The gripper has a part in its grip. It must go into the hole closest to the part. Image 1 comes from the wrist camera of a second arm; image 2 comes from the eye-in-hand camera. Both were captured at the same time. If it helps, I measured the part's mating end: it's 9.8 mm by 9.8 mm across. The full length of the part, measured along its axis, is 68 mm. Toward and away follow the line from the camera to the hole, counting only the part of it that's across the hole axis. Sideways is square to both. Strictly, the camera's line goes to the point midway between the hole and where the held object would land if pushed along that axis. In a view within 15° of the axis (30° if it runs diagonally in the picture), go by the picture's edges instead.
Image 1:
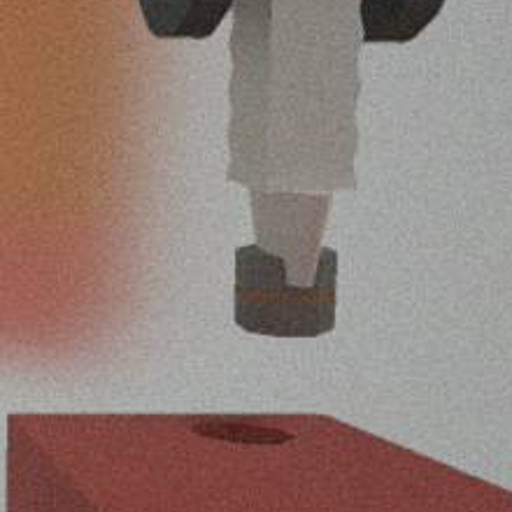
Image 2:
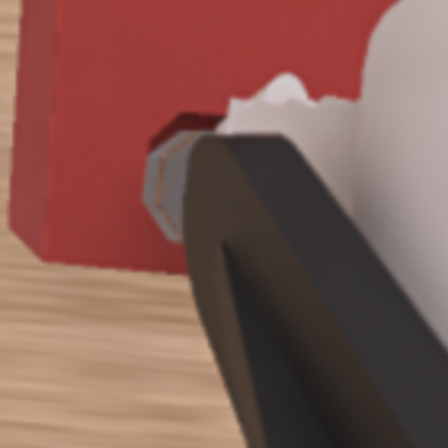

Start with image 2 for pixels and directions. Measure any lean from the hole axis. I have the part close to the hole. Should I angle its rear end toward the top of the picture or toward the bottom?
Bottom
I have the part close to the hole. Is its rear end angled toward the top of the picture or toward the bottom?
Top
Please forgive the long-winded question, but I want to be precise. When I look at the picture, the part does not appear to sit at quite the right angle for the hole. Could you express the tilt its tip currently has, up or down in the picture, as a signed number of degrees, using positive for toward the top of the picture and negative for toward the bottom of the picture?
-7°
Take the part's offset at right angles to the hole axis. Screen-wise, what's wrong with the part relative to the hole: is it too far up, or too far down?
It's too far down on the screen.
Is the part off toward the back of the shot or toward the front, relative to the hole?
Toward the front
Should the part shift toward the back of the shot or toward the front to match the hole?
Toward the back
